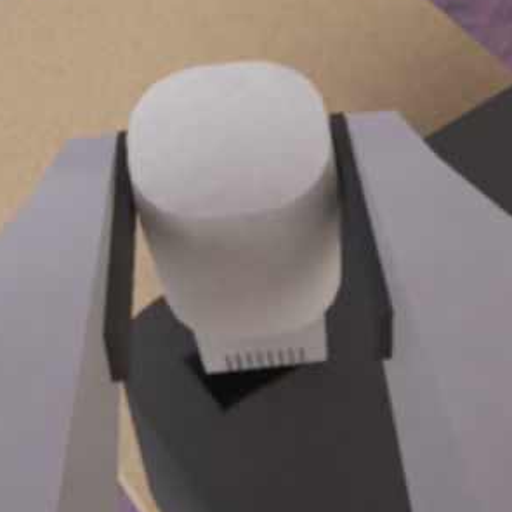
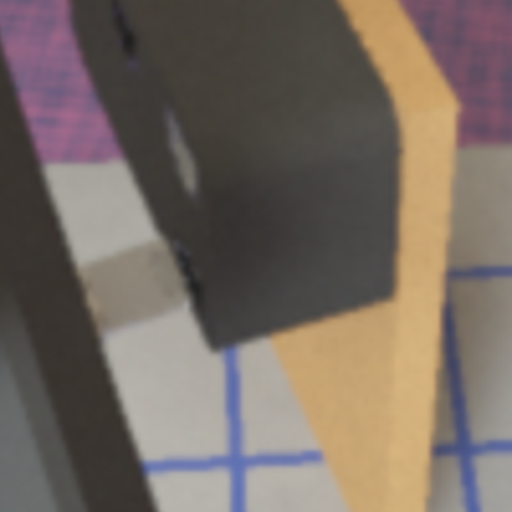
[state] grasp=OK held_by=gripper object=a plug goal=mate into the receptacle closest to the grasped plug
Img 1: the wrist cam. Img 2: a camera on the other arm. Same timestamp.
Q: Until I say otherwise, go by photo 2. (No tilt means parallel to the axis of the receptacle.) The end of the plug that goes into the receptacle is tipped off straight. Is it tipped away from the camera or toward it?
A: away
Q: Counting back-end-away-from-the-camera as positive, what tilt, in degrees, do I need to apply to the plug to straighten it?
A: 5.2 degrees
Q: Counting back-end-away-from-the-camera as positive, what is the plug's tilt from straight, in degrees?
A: -5.2 degrees
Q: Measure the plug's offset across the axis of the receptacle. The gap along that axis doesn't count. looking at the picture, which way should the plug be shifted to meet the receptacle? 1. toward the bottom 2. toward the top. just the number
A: 1
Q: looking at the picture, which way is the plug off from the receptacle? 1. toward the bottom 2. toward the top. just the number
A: 2
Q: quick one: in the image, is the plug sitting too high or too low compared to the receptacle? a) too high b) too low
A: a
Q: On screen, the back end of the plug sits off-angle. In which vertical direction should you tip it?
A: Up
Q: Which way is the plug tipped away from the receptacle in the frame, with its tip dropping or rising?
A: rising
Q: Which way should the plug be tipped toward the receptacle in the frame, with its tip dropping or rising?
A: dropping
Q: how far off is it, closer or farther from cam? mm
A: farther, 0.8 mm
